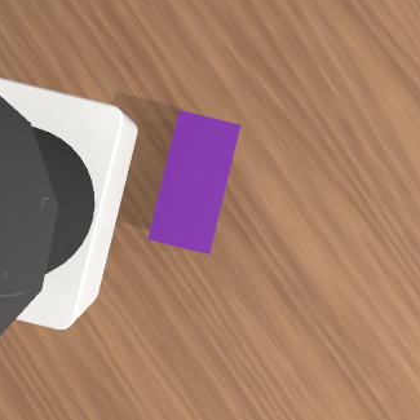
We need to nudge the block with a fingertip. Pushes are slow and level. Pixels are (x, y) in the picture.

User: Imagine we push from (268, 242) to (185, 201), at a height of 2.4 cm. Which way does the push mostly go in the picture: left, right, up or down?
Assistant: left

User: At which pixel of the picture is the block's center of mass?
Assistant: (194, 182)

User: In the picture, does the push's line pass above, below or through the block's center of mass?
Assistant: Below it

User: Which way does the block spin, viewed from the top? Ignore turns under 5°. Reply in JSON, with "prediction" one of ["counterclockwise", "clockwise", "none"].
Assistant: {"prediction": "clockwise"}
